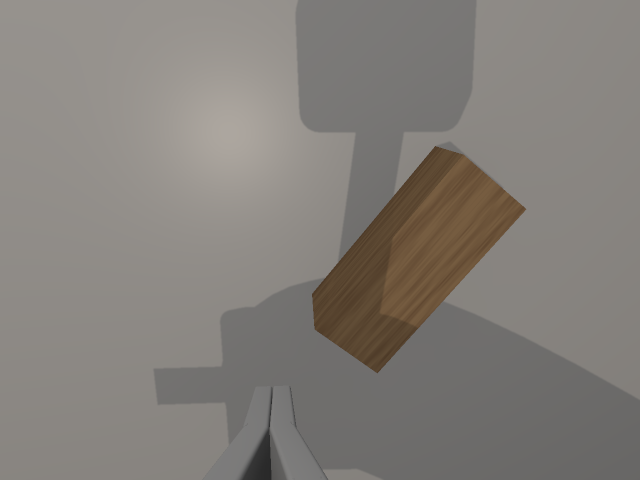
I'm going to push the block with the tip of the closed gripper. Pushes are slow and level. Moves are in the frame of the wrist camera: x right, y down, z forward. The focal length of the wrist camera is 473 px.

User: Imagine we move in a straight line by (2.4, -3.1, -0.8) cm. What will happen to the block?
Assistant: It slides along with almost no turn.

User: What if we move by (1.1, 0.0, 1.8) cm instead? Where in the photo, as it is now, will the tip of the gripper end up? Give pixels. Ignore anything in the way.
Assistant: (308, 399)

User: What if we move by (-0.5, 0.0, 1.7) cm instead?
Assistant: (263, 400)
